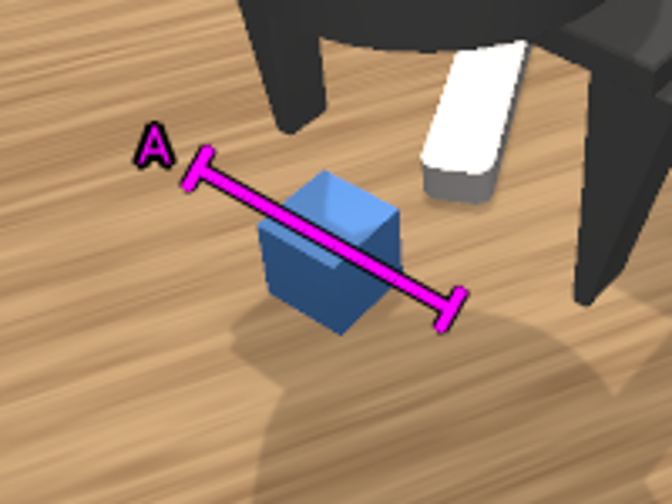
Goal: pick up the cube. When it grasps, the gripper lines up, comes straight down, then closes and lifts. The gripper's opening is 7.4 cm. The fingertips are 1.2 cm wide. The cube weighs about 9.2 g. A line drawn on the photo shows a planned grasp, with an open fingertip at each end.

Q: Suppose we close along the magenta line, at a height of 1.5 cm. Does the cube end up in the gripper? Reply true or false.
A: true
